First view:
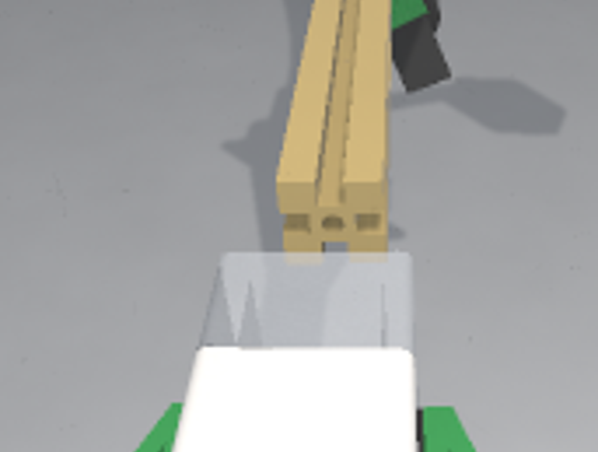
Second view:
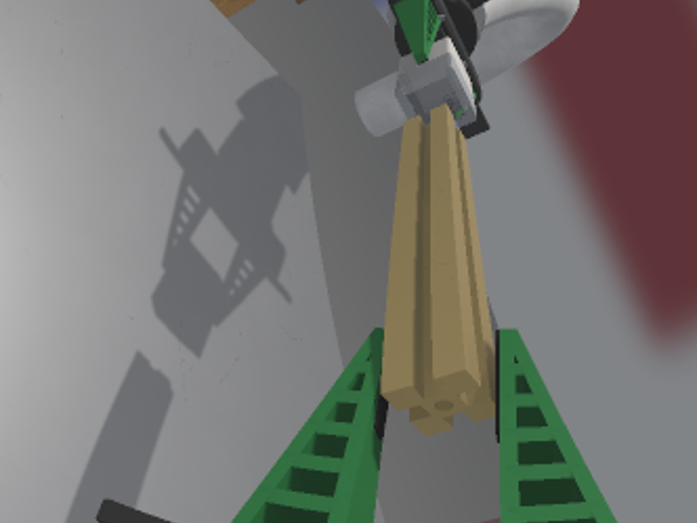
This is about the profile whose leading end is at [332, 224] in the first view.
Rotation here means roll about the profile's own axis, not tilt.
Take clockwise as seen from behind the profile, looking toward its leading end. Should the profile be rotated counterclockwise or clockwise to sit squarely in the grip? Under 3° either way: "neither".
clockwise
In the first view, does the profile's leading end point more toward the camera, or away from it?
toward
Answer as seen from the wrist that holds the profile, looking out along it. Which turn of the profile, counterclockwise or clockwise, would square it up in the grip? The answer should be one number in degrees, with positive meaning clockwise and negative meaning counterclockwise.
21.1
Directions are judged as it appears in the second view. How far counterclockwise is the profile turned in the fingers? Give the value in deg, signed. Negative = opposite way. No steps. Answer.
21.1
